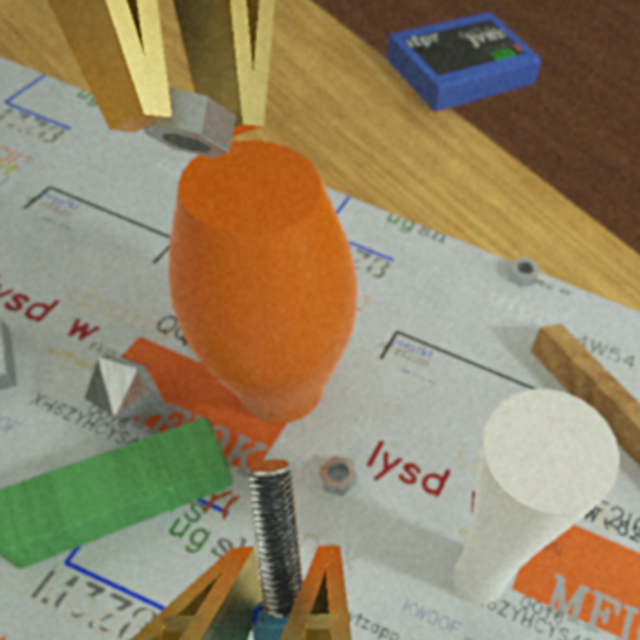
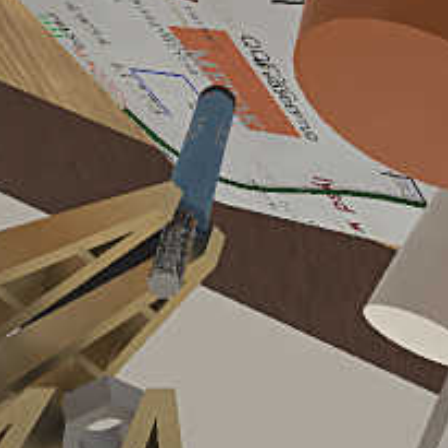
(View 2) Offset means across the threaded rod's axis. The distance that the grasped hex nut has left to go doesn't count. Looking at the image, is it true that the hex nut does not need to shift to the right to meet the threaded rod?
No
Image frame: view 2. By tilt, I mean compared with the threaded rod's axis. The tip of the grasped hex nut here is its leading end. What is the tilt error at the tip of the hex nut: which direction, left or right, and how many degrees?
Left, 18°
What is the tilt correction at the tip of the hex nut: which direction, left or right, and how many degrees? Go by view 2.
Right, 18°
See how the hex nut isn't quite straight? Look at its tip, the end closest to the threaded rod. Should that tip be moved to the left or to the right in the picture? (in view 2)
Right
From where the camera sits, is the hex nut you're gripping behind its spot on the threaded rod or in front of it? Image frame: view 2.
In front
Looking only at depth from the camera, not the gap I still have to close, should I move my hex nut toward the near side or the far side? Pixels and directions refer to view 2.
Toward the far side.
